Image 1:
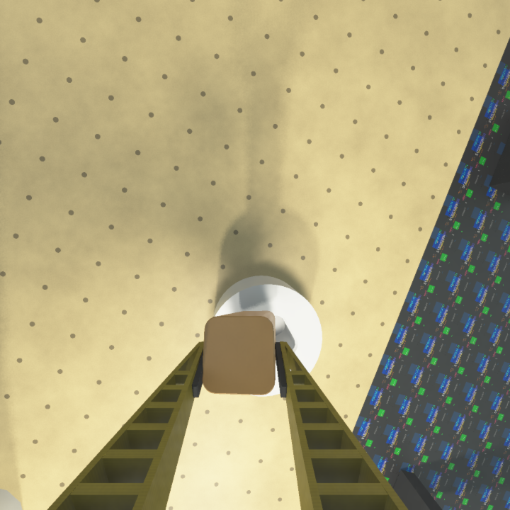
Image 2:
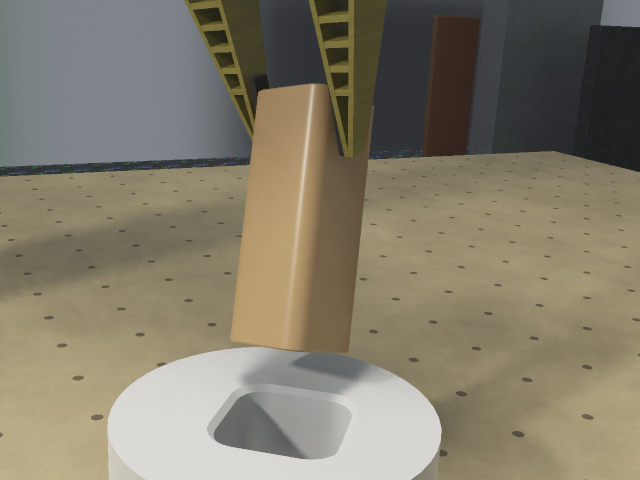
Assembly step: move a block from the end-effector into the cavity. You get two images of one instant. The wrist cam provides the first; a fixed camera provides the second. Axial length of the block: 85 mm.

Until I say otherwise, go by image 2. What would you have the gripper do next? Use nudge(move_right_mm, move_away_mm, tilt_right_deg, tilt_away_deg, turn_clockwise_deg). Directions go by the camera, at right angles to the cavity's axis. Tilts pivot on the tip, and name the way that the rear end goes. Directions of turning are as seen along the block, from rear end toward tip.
nudge(-0.4, -22.5, -4, -20, -28)
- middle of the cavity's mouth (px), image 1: [271, 341]
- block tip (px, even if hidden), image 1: [256, 330]
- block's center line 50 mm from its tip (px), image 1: [248, 340]
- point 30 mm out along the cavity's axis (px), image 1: [277, 360]
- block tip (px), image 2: [289, 347]
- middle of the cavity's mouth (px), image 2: [285, 418]
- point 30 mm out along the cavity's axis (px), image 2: [288, 329]
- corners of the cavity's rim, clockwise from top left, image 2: [245, 382], [357, 399], [332, 460], [204, 438]
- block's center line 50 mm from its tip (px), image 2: [305, 200]
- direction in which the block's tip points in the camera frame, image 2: [-0.11, 0.99, -0.07]
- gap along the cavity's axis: 14.2 mm
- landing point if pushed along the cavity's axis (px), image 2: [287, 385]
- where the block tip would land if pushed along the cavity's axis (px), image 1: [254, 323]

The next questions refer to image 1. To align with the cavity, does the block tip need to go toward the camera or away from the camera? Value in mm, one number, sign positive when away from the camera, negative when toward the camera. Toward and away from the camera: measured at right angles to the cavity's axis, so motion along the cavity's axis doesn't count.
20.4

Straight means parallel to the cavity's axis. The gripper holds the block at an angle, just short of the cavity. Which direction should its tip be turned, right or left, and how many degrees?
Left, 6 degrees

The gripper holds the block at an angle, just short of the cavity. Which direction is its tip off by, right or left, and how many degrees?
Right, 6 degrees
